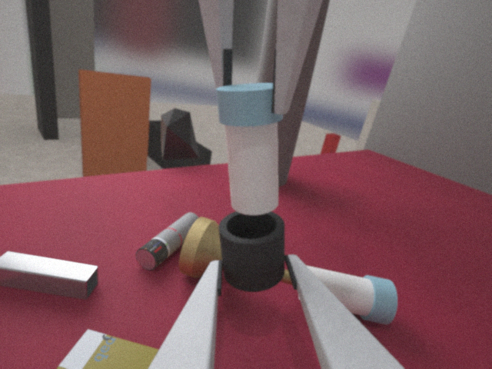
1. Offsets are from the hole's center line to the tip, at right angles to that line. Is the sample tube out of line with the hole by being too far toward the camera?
No
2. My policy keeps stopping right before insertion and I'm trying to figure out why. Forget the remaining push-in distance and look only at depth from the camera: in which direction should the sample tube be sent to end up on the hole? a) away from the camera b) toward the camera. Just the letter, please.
b
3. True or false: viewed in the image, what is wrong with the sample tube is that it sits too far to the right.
True
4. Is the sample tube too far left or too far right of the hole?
right
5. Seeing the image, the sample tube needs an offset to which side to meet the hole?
The left
